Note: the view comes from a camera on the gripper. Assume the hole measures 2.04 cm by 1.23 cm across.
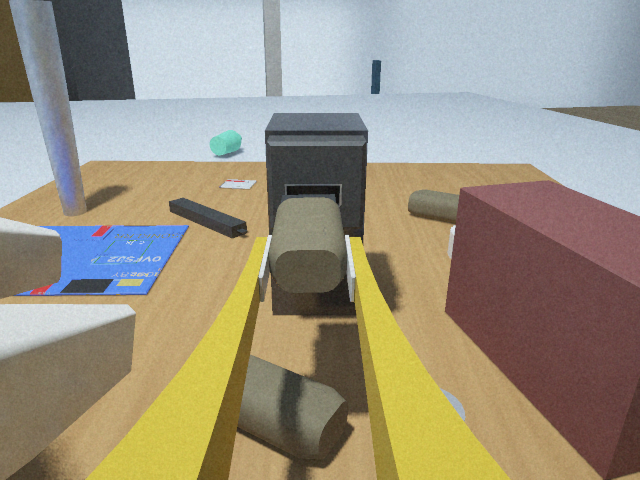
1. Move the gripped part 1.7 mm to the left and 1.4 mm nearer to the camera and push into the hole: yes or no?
No. That move goes the wrong way. Move the gripped part 1.7 mm to the right and 1.4 mm nearer to the camera. Then guide it straight in.
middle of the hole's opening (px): (313, 200)
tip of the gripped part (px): (308, 208)
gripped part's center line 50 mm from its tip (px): (308, 268)
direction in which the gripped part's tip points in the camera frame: [-0.01, -0.39, 0.92]
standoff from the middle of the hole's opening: 5.2 mm
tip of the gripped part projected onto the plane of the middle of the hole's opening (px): (308, 204)
